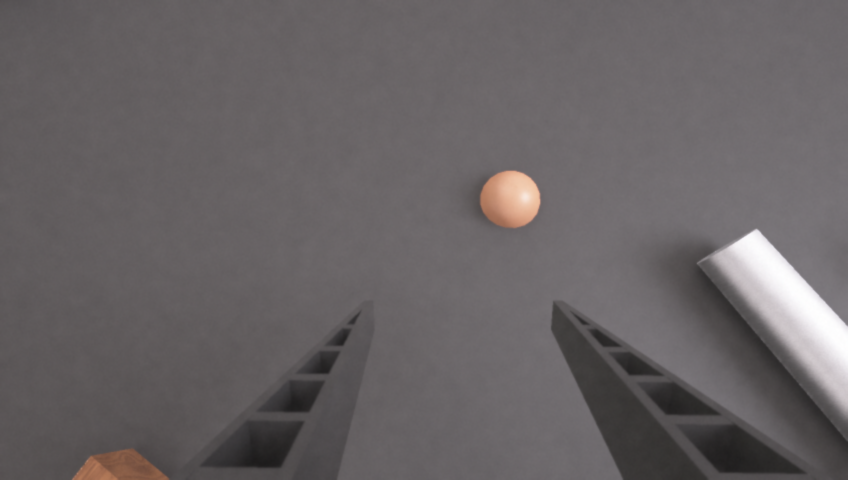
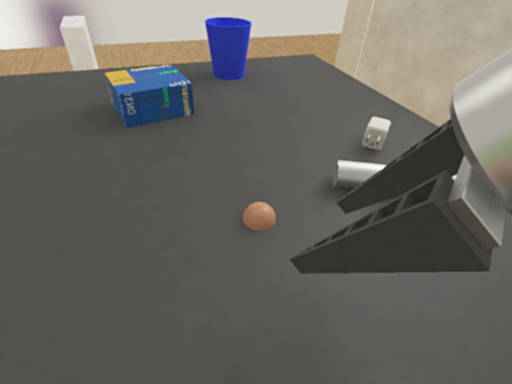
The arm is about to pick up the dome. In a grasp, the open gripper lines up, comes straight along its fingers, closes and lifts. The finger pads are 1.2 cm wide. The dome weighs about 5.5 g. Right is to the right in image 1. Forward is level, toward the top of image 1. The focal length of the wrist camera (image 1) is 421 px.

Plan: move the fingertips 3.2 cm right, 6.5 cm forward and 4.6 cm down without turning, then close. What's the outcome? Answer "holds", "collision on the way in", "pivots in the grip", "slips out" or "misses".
slips out

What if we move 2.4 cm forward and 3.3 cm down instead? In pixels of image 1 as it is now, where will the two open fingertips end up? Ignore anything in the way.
[385, 277] and [528, 277]

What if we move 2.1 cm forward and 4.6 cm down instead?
[388, 289] and [523, 289]

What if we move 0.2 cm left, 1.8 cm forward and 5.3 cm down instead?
[385, 298] and [516, 298]

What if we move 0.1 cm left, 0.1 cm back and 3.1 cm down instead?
[381, 328] and [532, 328]
